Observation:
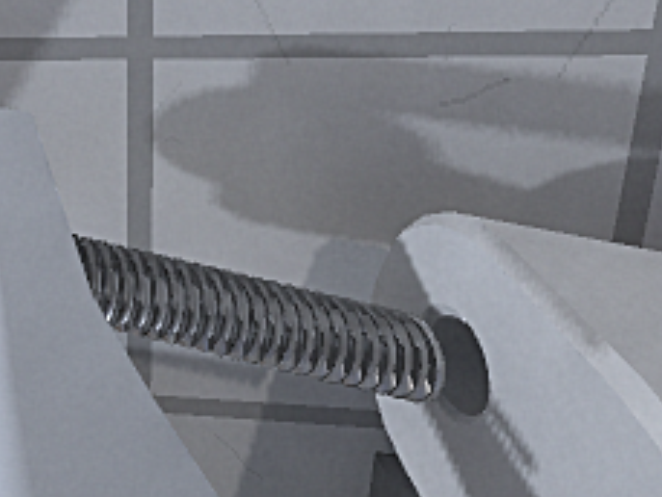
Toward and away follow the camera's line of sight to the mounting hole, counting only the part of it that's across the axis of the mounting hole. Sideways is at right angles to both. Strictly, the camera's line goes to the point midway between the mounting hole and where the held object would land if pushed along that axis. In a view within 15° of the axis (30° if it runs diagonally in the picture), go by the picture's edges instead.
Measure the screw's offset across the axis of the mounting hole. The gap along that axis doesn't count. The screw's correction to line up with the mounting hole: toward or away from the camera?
Toward

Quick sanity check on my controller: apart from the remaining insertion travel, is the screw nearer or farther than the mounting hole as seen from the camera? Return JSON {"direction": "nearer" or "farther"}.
{"direction": "farther"}

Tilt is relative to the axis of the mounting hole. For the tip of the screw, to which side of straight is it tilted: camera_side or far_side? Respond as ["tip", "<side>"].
["tip", "far_side"]

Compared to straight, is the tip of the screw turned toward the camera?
No

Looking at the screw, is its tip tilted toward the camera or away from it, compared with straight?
away
